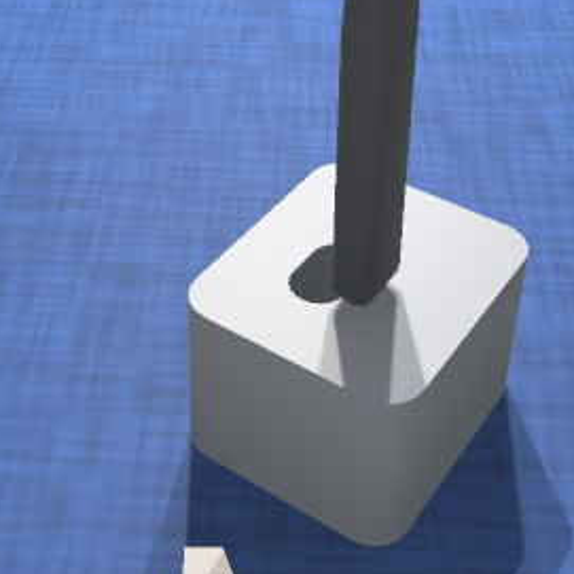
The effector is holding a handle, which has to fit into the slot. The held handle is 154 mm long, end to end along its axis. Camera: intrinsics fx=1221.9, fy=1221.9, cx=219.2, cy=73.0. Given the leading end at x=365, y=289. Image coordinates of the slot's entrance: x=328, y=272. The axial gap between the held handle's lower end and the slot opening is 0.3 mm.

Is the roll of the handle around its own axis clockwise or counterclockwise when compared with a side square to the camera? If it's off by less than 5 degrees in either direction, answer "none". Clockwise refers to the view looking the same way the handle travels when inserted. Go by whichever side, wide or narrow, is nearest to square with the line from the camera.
clockwise

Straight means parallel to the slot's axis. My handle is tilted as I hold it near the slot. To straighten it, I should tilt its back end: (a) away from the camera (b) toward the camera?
a

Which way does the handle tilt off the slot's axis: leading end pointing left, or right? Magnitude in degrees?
right, 1.0 degrees

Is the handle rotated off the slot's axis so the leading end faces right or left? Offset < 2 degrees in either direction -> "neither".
neither

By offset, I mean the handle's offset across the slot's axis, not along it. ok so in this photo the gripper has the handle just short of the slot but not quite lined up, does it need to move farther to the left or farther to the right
farther to the left

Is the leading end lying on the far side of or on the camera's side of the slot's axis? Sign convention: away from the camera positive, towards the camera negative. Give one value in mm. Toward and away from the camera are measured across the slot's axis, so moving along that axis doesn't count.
-4

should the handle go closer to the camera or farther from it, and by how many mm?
farther from the camera, 4 mm
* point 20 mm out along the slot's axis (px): x=333, y=188
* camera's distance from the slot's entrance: 23.4 cm
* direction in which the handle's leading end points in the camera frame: [0.02, 0.83, 0.56]
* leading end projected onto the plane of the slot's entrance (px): x=364, y=290
